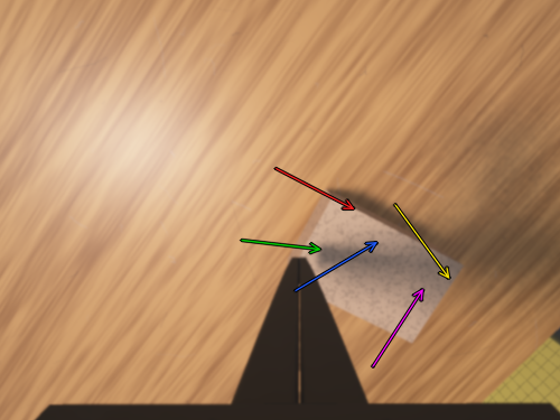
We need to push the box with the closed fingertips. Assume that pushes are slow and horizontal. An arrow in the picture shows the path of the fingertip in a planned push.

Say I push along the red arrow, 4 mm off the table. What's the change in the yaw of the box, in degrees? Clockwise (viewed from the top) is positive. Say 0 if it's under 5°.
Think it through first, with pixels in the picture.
The push goes from (275, 168) to (353, 208).
In the picture, it goes mostly right.
The center of mass is at (366, 261). Projected to the push's height, it's at (361, 253).
The push's line passes above the center of mass.
Pushing right, above the center of mass, turns it clockwise.
Answer: 18
